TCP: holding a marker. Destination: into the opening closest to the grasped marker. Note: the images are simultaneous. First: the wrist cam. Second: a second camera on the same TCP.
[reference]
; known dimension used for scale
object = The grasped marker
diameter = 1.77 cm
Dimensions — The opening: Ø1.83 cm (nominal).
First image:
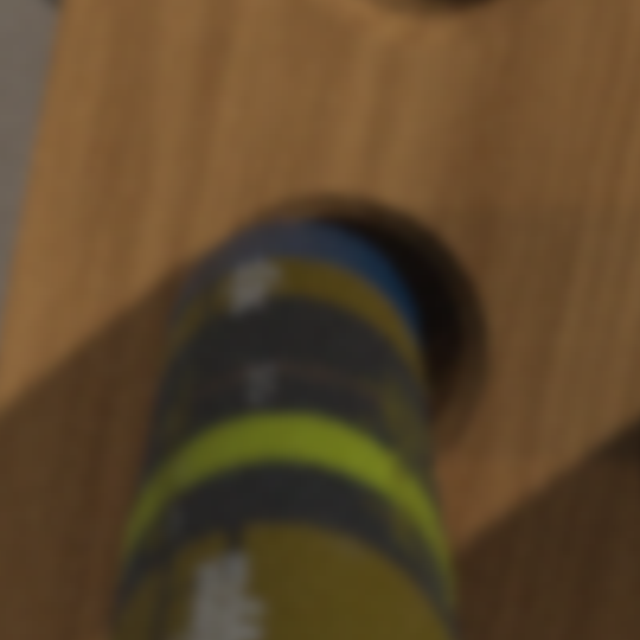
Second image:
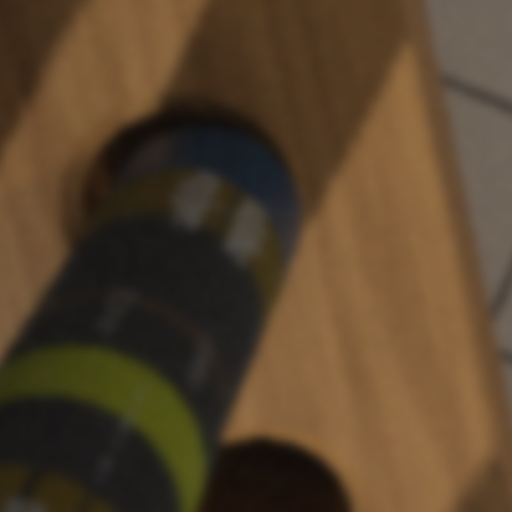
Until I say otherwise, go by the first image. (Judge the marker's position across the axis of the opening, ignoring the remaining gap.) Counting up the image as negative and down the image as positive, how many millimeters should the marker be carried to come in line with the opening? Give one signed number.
+1.0 mm
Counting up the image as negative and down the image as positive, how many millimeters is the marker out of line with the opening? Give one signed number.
-1.0 mm
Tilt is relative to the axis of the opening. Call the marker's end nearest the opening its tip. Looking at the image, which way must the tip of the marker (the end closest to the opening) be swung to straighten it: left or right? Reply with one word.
right
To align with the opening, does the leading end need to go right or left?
right
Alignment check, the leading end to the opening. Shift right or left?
right
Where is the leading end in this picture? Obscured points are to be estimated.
(292, 339)
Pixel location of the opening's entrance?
(334, 345)
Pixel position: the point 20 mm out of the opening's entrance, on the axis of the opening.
(306, 417)
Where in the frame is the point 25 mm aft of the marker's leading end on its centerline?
(290, 432)
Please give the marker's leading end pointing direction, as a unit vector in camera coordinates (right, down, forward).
[0.10, -0.03, 0.99]
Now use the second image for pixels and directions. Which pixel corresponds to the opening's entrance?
(179, 209)
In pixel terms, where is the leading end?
(208, 215)
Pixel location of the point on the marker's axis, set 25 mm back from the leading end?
(158, 313)
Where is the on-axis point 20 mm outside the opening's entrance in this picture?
(158, 275)
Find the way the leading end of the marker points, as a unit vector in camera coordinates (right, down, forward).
[-0.01, -0.31, 0.95]
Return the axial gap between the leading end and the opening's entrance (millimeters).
2.6
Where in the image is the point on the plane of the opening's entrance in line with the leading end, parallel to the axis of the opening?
(211, 207)
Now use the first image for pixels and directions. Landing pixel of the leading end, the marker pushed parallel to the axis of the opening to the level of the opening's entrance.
(296, 331)
